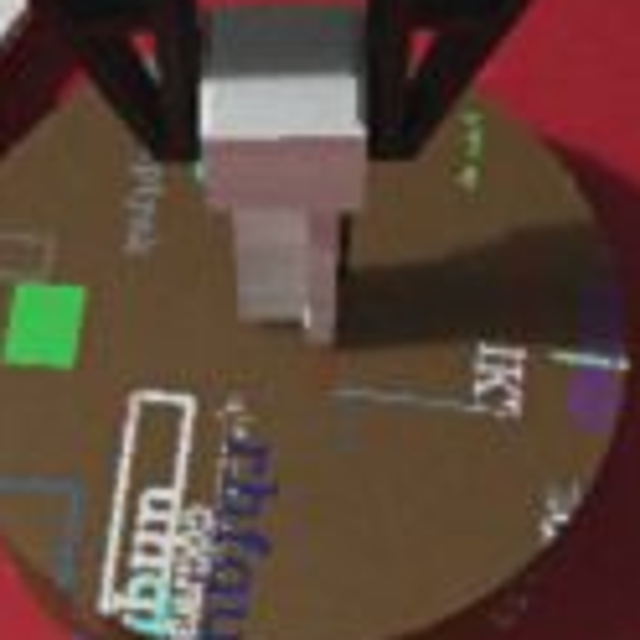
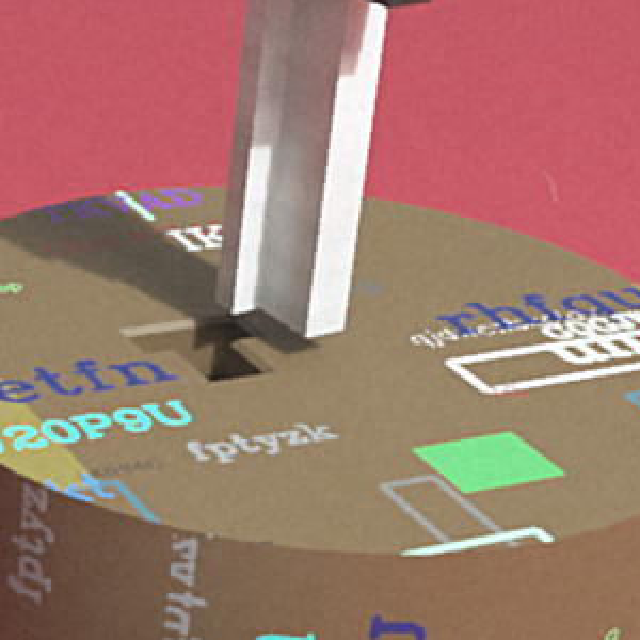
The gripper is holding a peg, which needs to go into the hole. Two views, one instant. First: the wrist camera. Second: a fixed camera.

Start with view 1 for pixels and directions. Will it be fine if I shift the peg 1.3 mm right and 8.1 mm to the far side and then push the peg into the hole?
Not yet. Turn the peg 7° clockwise, as seen from its tail end. Then make that move, and push it straight in.
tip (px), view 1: x=286, y=304
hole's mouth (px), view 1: x=297, y=251
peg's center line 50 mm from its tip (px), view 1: x=282, y=70
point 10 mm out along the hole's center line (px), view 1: x=297, y=211
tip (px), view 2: x=290, y=314
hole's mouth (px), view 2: x=210, y=348
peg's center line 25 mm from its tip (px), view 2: x=321, y=63
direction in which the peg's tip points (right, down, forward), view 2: [-0.03, 0.88, 0.48]
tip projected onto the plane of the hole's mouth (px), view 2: x=287, y=338
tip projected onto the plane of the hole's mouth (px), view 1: x=286, y=313
